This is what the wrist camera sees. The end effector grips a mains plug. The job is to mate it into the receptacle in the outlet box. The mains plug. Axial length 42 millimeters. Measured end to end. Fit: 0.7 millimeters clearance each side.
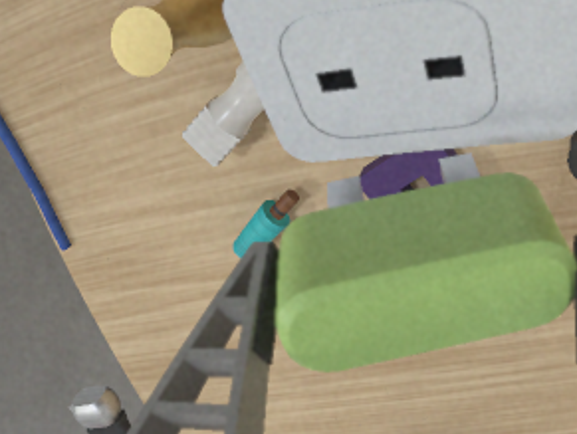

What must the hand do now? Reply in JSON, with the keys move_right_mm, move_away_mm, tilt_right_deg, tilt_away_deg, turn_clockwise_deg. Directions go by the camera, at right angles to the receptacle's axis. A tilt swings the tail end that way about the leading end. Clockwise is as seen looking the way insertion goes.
{"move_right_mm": -4.8, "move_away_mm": -11.0, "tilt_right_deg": -8, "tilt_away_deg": 19, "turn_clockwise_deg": -3}
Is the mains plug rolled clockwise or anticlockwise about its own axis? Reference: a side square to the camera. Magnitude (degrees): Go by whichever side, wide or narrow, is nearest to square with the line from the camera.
clockwise, 1°
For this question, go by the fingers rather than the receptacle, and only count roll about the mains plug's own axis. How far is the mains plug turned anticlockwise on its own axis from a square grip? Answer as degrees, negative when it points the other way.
+2
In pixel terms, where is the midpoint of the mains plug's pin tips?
(400, 174)
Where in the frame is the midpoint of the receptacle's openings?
(389, 74)
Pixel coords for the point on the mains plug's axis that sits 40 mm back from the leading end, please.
(429, 307)
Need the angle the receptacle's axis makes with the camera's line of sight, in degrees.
40°
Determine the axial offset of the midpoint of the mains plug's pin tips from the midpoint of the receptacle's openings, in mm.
17 mm
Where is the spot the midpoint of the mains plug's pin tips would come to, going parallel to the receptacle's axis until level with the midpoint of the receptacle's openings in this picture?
(407, 116)
